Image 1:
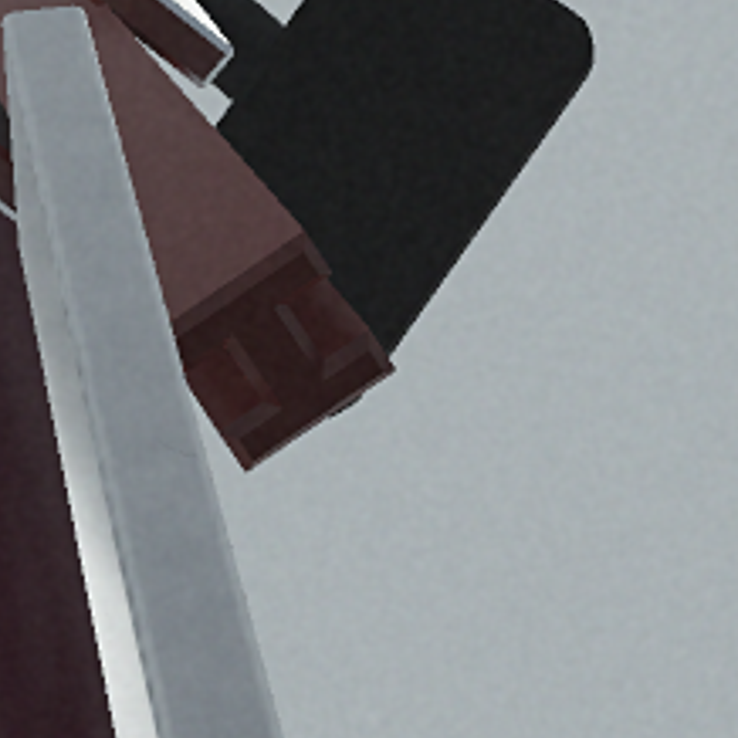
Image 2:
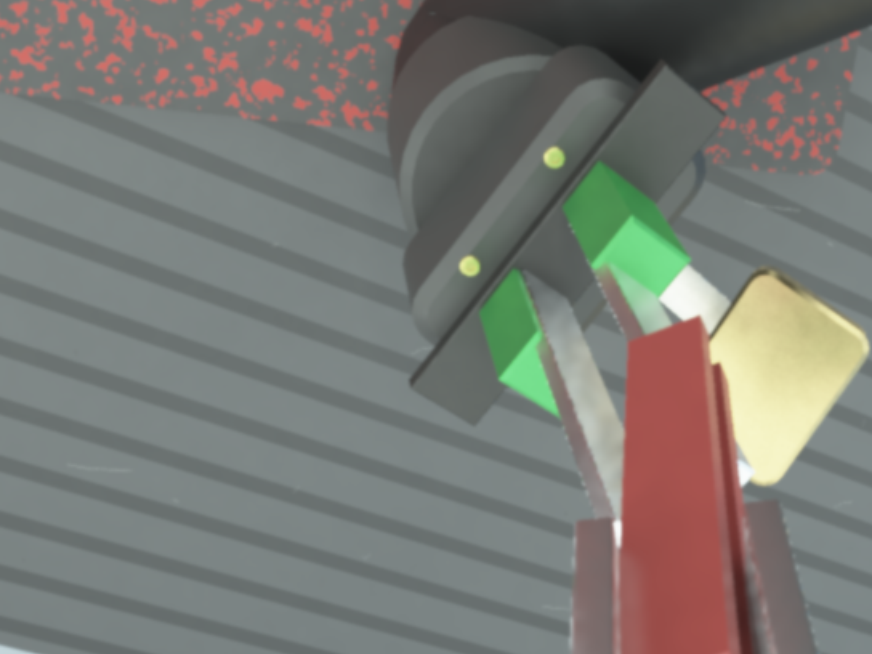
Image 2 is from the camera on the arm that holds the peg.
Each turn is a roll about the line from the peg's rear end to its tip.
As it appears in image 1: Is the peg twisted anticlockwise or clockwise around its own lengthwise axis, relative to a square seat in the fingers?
clockwise

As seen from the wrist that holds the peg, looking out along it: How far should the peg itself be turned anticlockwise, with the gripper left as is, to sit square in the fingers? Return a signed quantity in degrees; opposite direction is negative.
-17
